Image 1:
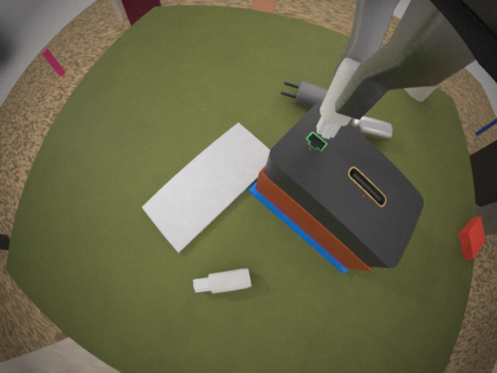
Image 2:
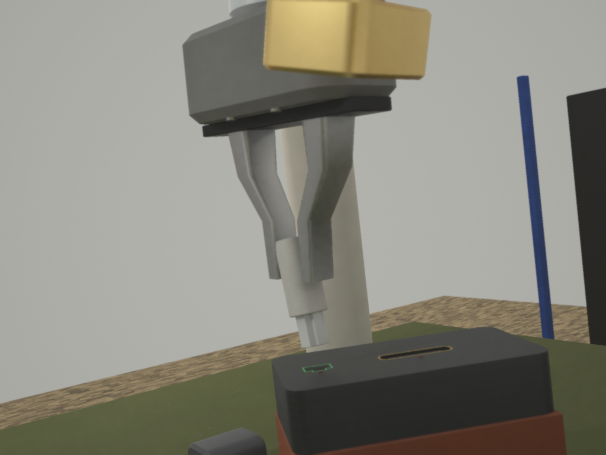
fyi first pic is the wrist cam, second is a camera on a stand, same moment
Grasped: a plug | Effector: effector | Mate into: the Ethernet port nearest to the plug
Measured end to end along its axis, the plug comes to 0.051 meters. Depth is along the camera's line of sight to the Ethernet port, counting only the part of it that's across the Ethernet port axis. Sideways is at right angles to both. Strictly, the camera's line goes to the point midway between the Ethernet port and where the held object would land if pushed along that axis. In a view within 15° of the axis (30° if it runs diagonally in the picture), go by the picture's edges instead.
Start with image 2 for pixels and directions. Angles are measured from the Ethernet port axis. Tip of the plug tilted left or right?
Right
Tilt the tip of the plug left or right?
Left
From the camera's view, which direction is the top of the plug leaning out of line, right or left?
Left
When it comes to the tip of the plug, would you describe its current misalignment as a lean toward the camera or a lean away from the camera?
Toward
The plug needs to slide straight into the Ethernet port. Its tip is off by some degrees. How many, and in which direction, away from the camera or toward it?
8.0 degrees, toward the camera.
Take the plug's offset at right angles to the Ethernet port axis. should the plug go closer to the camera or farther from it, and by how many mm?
closer to the camera, 2.9 mm
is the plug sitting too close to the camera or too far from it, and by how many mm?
too far from the camera, 2.9 mm
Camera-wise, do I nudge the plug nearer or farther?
nearer
